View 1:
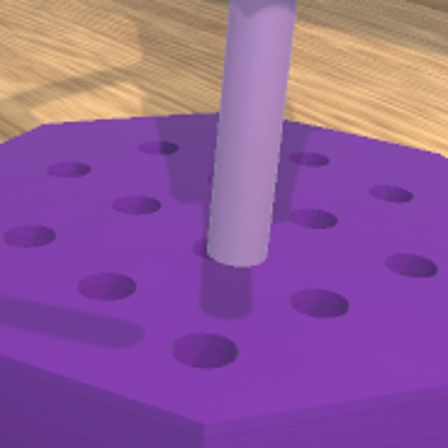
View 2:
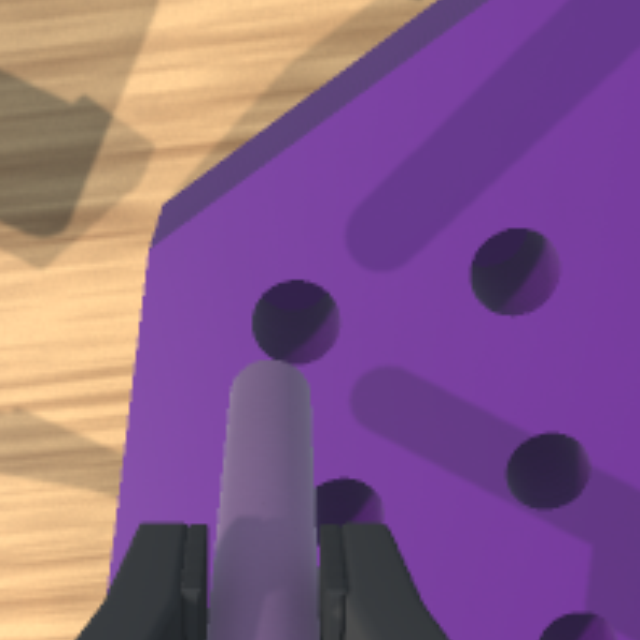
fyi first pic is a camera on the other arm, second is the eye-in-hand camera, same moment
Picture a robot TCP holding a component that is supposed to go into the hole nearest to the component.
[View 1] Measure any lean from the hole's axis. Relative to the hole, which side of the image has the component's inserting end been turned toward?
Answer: Left

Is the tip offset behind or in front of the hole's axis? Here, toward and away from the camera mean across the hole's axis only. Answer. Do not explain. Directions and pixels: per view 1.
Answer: in front
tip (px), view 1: (236, 253)
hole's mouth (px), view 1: (204, 350)
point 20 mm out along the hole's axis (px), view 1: (209, 261)
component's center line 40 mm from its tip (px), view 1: (258, 45)
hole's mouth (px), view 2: (296, 323)
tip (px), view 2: (270, 397)
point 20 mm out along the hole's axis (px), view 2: (298, 366)
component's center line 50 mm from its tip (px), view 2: (265, 574)
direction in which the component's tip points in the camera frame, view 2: [0.01, -0.46, 0.89]
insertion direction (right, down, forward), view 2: [0.00, -0.44, 0.90]
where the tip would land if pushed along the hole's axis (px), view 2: (270, 344)
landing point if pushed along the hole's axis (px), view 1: (229, 356)
